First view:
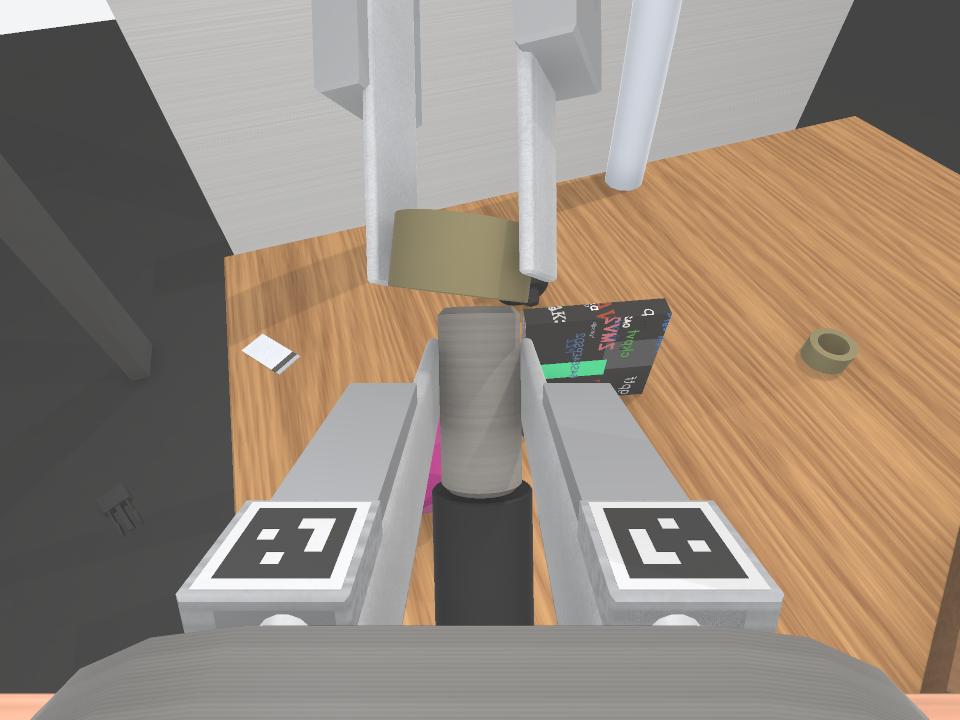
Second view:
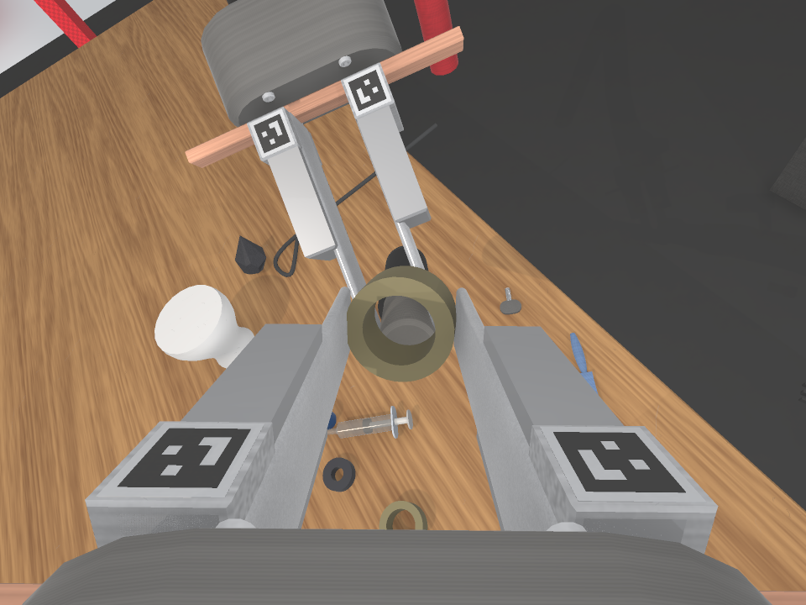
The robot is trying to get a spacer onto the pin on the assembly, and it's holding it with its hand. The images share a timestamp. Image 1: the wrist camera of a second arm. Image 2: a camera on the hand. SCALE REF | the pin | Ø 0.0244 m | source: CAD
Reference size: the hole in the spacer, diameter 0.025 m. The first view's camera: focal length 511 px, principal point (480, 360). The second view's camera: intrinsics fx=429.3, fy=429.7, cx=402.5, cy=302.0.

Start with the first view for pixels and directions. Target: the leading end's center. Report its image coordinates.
(458, 294)

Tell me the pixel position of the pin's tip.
(478, 307)

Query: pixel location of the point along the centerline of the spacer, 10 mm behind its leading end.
(462, 256)

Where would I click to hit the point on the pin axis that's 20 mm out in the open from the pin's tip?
(477, 239)

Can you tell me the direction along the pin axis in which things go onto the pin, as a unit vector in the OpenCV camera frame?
[0.02, 1.00, 0.06]

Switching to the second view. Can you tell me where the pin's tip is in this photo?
(407, 349)

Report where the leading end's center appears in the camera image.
(406, 314)

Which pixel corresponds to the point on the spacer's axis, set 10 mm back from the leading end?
(402, 322)

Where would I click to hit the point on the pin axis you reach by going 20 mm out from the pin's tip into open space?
(408, 372)

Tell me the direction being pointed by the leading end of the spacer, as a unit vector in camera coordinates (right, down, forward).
[0.16, -0.28, 0.95]

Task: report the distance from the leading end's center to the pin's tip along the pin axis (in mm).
3.0

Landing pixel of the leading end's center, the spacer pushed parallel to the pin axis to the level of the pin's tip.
(406, 311)

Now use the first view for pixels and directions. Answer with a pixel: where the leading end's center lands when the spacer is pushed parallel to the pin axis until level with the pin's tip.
(458, 305)

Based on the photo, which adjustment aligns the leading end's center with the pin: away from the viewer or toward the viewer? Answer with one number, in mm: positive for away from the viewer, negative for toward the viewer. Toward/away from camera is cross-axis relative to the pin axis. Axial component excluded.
14.6

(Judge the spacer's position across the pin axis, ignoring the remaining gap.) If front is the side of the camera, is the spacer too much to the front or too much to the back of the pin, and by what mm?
Too much to the front, 14.6 mm.

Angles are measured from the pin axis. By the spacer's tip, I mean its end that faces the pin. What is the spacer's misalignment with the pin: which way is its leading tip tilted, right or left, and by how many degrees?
Left, 8.0 degrees

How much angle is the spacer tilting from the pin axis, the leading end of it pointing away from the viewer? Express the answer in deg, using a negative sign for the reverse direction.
4.1

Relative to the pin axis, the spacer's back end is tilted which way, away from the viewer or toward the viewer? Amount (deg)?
4.1° toward
